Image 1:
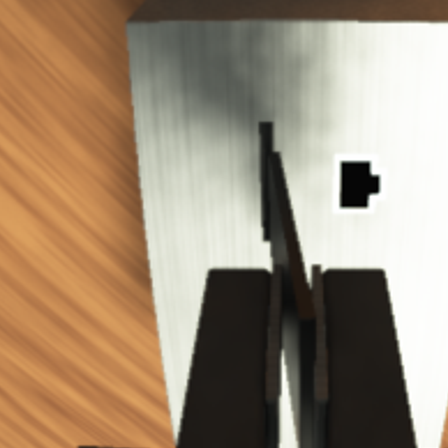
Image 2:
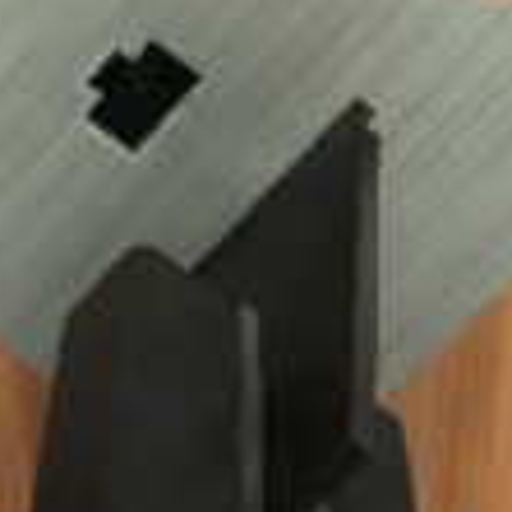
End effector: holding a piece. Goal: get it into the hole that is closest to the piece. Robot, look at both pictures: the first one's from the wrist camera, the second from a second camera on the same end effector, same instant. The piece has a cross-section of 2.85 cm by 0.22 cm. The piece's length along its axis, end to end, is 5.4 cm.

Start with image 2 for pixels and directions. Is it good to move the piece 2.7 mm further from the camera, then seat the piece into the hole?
No. Swing the piece's rear end 5.2° to the right and 4.0° further from the camera, pivoting on its tip. Then make that move, and guide it straight in.
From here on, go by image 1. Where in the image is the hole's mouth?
[267, 184]
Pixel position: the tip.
[275, 215]
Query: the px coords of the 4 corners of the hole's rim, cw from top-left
[258, 122], [273, 122], [275, 241], [261, 241]
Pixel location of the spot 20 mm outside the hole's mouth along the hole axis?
[263, 232]
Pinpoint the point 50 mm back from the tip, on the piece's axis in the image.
[303, 377]
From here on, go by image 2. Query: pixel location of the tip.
[277, 223]
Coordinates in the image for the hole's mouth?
[278, 197]
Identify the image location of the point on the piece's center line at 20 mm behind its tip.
[263, 322]
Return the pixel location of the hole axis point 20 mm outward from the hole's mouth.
[283, 298]
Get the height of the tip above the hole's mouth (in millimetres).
10.1 mm
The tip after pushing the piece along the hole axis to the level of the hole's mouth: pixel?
[275, 175]
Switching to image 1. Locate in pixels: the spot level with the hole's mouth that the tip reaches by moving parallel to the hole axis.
[276, 192]
